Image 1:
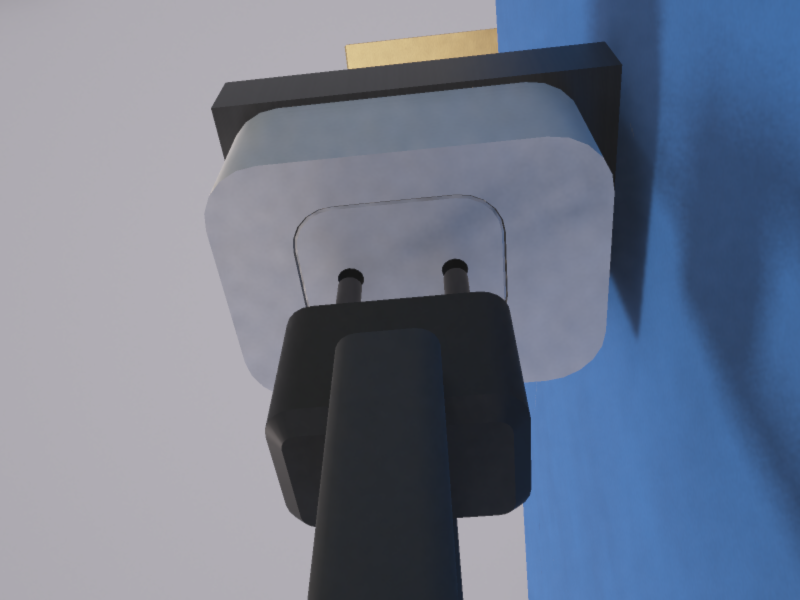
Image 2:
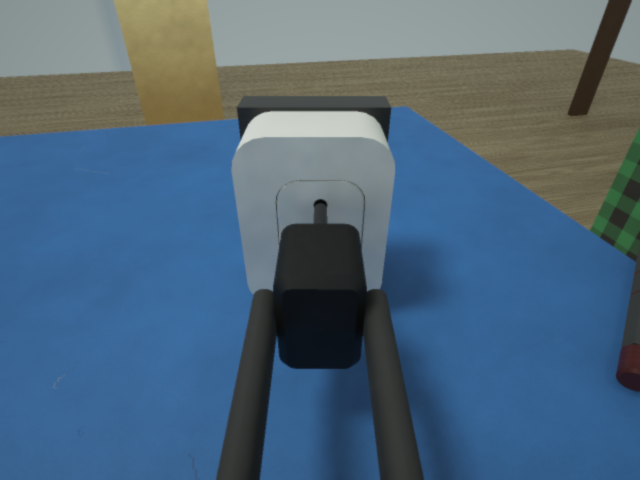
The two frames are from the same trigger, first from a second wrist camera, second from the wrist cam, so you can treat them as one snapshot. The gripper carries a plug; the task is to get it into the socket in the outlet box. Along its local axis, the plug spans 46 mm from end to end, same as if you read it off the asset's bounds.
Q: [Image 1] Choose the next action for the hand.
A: It's lined up and straight, so guide it straight in.
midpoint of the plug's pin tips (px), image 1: (402, 281)
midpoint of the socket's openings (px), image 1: (402, 274)
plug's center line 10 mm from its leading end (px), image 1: (402, 314)
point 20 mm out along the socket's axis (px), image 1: (402, 343)
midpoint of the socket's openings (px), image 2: (320, 228)
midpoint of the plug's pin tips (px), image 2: (320, 232)
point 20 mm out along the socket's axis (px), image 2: (320, 264)
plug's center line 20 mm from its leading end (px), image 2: (320, 268)
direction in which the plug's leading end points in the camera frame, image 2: [0.00, -0.57, 0.82]
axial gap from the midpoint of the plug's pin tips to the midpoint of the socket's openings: 2.2 mm
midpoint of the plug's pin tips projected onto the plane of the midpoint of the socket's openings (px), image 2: (320, 228)
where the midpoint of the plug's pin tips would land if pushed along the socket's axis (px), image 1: (402, 274)
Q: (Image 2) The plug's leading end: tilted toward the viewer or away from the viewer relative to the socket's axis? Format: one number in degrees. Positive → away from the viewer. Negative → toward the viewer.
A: 0
